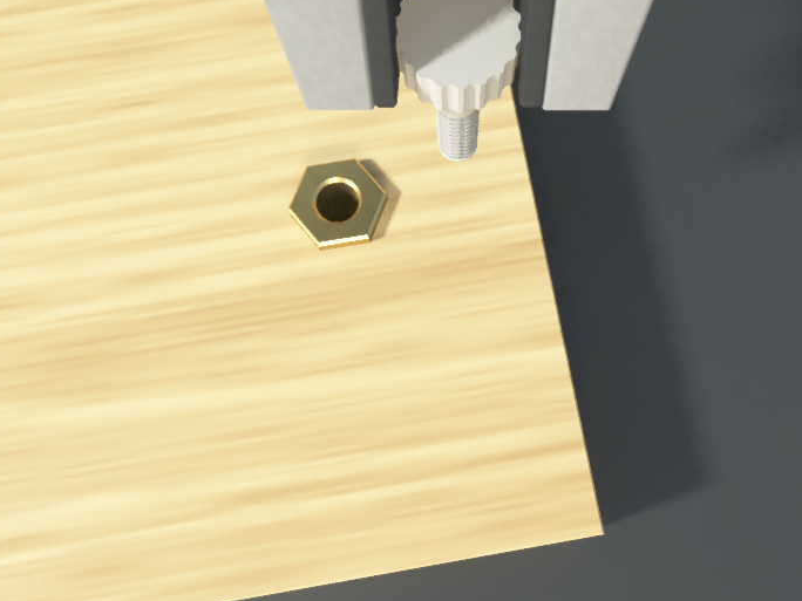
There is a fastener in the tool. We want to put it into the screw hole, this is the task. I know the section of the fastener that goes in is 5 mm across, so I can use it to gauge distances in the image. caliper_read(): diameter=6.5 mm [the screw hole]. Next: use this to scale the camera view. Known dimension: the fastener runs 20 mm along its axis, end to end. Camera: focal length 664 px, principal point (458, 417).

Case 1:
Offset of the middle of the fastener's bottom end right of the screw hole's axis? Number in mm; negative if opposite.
17.5
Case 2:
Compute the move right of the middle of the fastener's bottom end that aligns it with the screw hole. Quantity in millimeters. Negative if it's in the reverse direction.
-17.5
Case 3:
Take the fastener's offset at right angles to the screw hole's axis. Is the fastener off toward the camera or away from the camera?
toward the camera
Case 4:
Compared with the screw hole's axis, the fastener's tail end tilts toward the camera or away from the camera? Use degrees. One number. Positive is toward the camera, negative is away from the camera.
2.1
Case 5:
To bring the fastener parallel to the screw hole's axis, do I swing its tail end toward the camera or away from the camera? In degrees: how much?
2.1° away
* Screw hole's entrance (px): (336, 200)
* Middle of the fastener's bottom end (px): (457, 143)
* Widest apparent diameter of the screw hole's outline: 43 px
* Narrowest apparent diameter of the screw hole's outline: 40 px
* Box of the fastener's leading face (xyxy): [438, 125, 477, 162]
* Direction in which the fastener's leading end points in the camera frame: [0.00, 0.12, 0.99]
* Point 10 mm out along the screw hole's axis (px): (323, 164)
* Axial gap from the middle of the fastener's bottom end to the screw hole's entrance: 18.0 mm
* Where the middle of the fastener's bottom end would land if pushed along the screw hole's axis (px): (457, 211)
